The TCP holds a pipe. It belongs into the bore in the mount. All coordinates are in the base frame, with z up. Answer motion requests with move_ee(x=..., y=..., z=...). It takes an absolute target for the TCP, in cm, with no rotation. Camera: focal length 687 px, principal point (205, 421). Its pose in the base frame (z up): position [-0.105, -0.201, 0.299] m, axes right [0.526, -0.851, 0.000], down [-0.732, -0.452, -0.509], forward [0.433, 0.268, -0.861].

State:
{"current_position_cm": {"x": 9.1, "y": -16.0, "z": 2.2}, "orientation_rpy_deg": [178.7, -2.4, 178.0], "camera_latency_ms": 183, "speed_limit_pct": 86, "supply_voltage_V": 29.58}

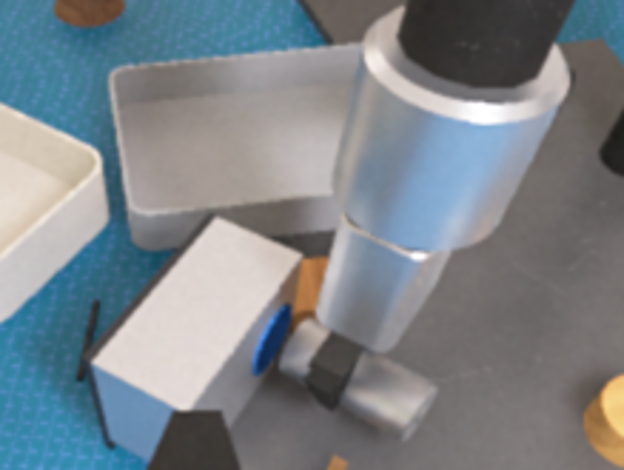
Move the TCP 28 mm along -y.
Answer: move_ee(x=9.1, y=-18.8, z=2.2)
